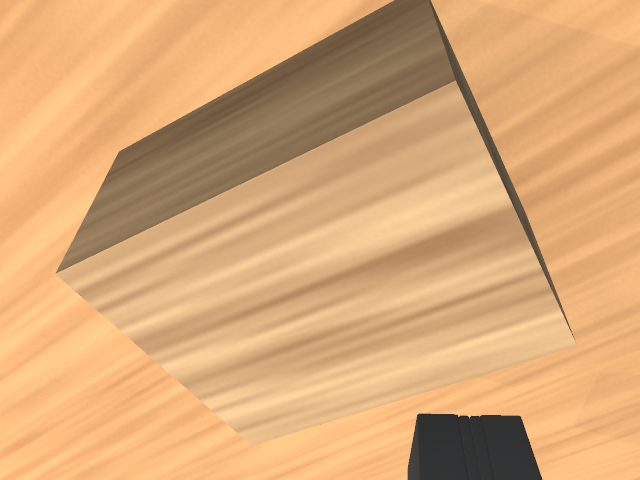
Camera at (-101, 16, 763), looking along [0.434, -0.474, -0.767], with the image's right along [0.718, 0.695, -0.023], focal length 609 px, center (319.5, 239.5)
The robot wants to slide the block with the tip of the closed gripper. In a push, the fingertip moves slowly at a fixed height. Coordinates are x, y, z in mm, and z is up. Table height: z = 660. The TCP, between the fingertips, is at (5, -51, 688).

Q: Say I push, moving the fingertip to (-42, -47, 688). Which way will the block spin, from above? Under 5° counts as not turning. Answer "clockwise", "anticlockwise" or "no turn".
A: clockwise

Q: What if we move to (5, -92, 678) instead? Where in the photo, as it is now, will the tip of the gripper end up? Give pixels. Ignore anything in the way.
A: (329, 472)

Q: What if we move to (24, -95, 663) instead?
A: (368, 454)
